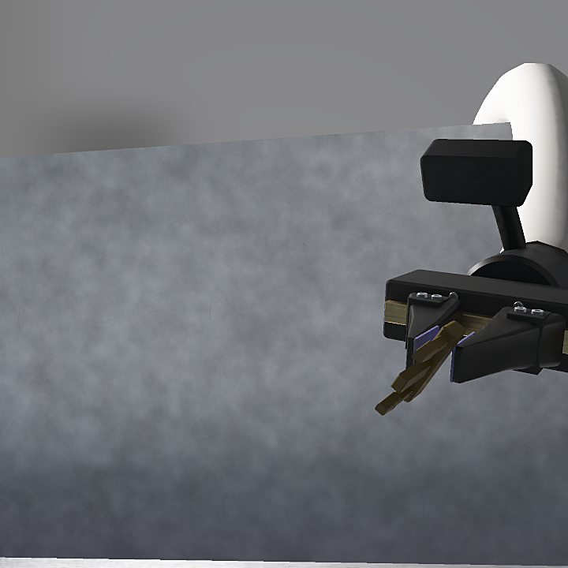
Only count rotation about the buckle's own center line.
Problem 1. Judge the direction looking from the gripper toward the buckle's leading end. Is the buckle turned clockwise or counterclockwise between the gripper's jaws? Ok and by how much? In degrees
30° counterclockwise

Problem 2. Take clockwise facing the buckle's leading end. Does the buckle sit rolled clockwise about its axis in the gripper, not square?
yes

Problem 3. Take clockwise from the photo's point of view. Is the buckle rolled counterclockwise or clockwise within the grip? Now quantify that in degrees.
30° clockwise
